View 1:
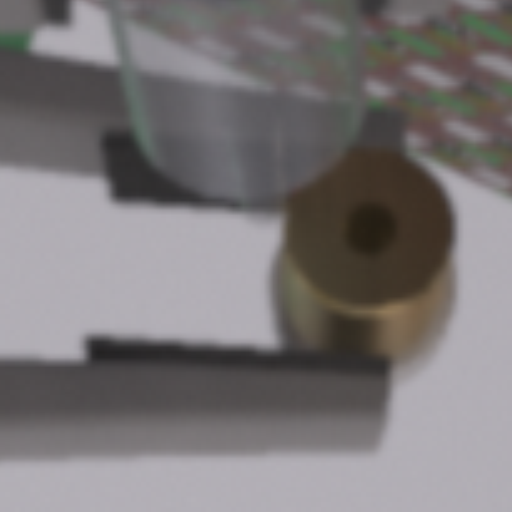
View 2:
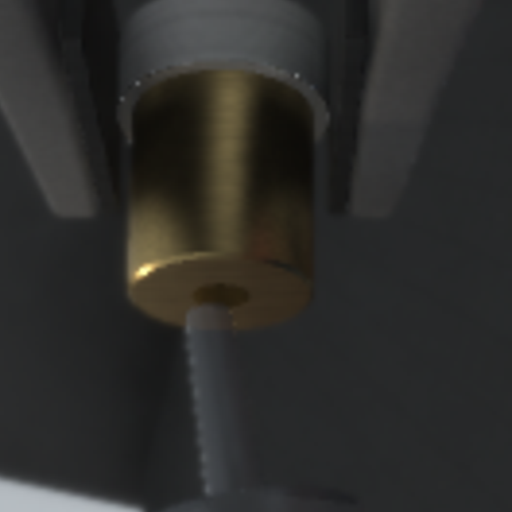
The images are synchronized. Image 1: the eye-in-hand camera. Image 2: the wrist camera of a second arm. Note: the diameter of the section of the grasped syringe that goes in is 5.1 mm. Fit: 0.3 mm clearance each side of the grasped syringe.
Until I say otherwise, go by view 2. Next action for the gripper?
Tilt the grasped syringe's tail end 9.0 degrees to the left and 4.3 degrees further from the camera, pivoting on its leading end. Move the grasped syringe 1.1 mm to the right and 10.6 mm further from the camera. Then push it straight in.
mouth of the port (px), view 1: [369, 228]
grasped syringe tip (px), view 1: [263, 207]
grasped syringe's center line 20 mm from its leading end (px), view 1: [248, 97]
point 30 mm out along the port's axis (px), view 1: [383, 114]
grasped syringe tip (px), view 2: [208, 315]
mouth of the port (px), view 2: [221, 296]
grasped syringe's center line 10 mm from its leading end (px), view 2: [225, 419]
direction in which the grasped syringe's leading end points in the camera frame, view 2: [-0.15, -0.95, 0.28]
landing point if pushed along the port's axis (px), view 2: [209, 247]
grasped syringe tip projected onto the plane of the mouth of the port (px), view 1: [264, 229]
